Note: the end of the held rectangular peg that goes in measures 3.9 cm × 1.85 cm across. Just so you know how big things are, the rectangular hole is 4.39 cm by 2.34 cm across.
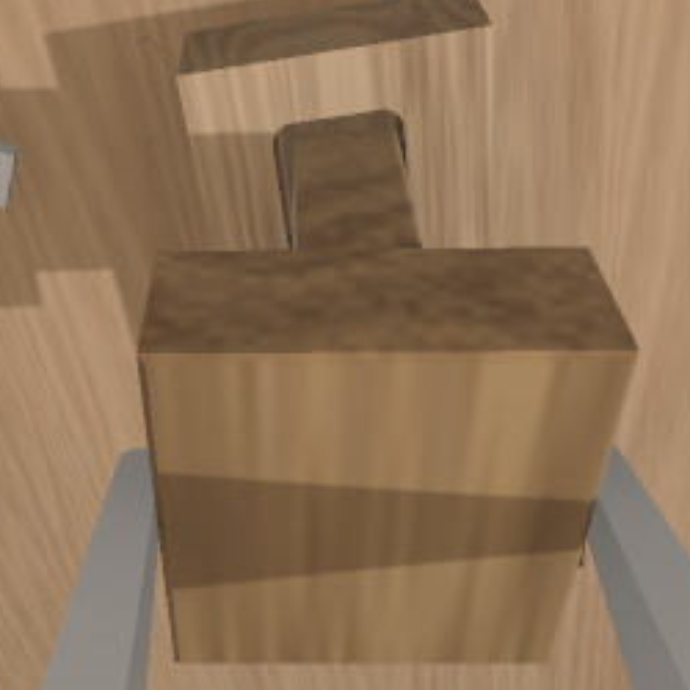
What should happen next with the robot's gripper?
Turn the held rectangular peg 8° anticlockwise, as seen from its tail end. Then push it straight in.
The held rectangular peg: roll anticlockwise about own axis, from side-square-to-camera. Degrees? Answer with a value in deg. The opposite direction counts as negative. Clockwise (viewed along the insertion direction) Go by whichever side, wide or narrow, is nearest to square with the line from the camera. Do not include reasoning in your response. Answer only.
-7
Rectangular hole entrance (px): (348, 229)
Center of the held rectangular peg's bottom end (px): (341, 231)
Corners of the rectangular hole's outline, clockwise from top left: (269, 126), (402, 106), (416, 319), (302, 333)
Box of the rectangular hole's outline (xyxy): [269, 106, 416, 333]
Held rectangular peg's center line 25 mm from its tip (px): (348, 301)
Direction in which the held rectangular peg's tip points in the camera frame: [0.02, -0.65, 0.76]
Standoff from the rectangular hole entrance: 0.1 mm
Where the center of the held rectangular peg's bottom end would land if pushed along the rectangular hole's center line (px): (341, 231)
